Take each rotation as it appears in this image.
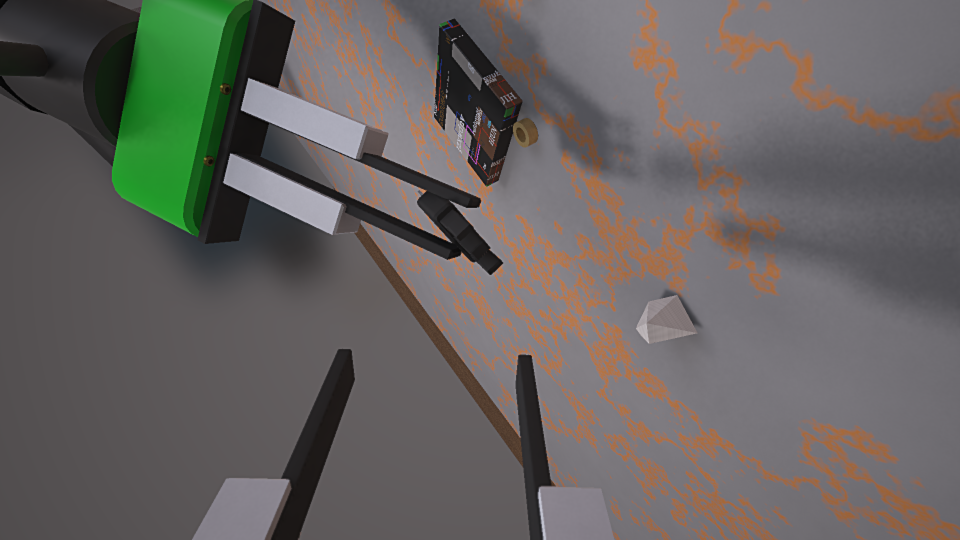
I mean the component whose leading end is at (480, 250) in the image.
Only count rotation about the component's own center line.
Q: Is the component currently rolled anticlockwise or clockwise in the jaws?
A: Clockwise

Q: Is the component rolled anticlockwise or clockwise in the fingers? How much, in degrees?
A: Clockwise, 29 deg
